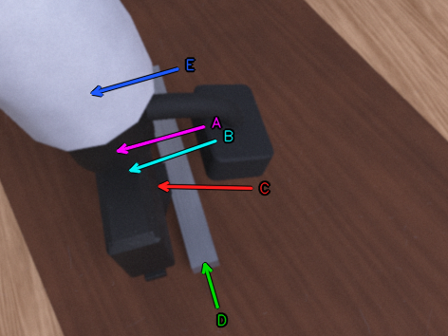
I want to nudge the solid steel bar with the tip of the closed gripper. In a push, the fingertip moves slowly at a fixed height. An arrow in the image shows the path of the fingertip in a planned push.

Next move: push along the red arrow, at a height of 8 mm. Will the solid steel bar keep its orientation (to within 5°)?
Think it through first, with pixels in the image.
The push goes from (251, 188) to (159, 186).
In the image, it goes mostly left.
The center of mass is at (174, 158).
The push's line passes below the center of mass.
Pushing left, below the center of mass, turns it clockwise.
Answer: No.
